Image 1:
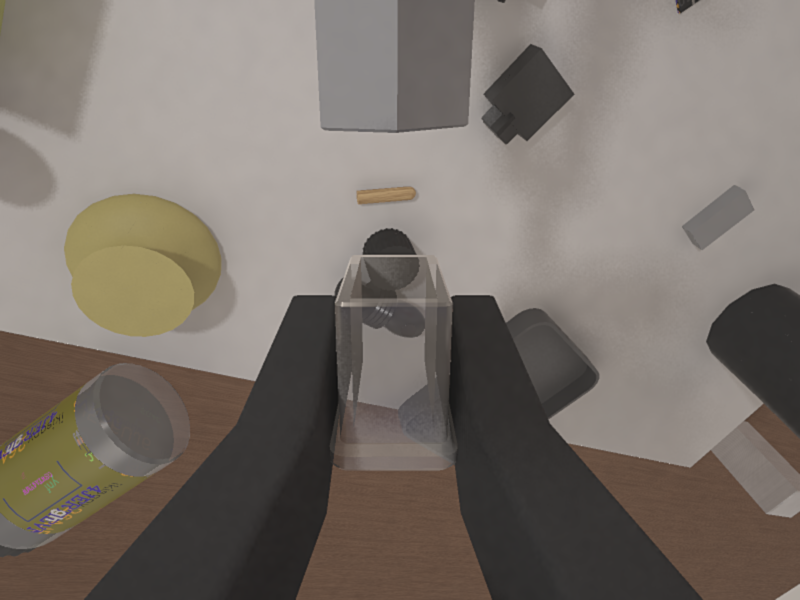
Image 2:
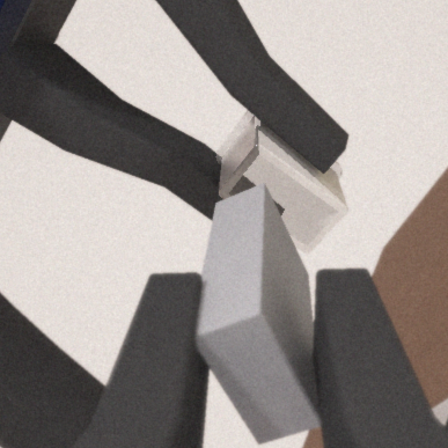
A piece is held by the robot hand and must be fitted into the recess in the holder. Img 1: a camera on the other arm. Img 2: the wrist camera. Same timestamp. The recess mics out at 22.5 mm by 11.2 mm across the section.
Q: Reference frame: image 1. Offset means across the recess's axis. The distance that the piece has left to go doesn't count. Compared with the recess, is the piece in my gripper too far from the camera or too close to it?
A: It's too close to the camera.
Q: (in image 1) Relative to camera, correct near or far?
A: Far
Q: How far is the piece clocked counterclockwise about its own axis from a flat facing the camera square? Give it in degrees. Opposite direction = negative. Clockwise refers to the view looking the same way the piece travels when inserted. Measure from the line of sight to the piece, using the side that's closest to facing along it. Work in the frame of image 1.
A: -27
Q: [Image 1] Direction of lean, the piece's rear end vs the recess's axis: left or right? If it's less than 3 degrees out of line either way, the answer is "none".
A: none
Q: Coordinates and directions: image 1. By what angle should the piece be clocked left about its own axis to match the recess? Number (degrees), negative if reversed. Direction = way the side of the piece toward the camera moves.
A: -28
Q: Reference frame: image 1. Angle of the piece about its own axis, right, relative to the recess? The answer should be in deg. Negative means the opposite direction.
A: -28
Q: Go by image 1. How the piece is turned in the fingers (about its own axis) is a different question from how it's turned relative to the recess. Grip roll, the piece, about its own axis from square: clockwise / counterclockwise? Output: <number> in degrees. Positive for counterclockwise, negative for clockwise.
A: +23
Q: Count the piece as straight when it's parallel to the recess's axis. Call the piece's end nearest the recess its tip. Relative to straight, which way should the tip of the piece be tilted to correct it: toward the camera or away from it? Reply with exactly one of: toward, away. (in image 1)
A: toward
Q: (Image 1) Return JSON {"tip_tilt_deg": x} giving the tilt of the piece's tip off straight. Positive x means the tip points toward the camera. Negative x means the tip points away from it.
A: {"tip_tilt_deg": -3}
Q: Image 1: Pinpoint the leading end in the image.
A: (402, 128)
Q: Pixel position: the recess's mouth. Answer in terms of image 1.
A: (393, 274)
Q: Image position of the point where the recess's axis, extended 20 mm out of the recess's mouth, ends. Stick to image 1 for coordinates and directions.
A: (393, 133)
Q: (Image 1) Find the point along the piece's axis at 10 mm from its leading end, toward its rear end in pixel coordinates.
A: (402, 39)
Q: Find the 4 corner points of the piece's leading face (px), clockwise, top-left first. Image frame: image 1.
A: (320, 130), (405, 125), (468, 126), (397, 133)
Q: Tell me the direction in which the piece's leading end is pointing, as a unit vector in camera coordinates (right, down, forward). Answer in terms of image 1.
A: [-0.01, 0.93, 0.36]
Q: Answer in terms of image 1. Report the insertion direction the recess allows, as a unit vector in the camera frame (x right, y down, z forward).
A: [0.00, 0.95, 0.32]
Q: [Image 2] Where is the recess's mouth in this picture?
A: (284, 202)
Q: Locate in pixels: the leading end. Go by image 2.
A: (264, 239)
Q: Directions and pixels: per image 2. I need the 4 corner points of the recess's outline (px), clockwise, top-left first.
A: (259, 154), (339, 211), (307, 246), (228, 193)
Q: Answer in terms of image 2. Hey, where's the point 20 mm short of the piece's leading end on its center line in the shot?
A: (262, 297)
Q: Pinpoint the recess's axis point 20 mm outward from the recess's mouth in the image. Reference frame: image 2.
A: (289, 248)
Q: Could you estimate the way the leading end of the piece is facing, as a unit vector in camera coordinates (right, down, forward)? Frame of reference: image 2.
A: [0.03, -0.52, 0.86]
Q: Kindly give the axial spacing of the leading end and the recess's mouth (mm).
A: 21 mm
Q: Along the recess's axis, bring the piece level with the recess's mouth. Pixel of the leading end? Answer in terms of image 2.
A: (261, 192)
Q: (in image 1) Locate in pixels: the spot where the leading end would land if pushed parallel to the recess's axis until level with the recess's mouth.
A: (401, 285)
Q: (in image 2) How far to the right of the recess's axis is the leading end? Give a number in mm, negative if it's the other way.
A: -5
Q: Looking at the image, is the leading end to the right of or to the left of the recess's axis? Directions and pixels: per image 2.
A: left
